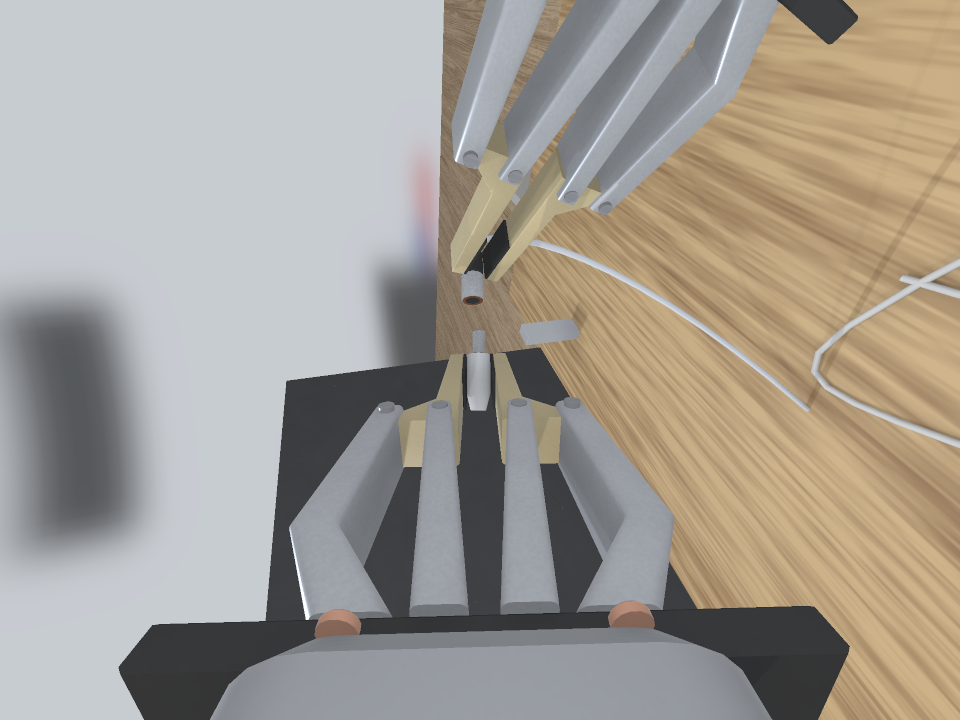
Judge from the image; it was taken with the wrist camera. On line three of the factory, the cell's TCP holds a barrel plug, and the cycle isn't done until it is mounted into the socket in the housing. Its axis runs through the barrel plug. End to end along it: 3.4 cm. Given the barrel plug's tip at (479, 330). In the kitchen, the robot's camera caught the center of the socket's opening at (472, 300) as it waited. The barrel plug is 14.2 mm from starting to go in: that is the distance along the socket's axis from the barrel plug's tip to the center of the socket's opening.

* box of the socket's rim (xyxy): [465, 297, 479, 303]
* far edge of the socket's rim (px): (472, 303)
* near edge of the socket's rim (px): (472, 297)
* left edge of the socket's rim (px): (465, 300)
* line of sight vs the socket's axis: 64 deg
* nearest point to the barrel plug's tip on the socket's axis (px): (473, 330)
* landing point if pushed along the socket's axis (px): (478, 299)
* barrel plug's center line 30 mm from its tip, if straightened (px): (481, 399)
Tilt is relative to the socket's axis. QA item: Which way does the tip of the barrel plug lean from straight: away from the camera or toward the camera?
The tip leans 5° toward the camera.
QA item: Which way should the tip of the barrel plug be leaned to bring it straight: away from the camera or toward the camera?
The tip should be leaned 5° away from the camera.
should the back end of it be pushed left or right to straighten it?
right
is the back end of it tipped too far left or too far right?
left
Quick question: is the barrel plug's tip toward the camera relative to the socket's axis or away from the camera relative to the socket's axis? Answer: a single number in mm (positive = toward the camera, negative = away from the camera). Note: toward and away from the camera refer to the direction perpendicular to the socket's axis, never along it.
0.7
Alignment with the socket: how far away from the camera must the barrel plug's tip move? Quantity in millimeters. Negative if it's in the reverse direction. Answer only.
0.7
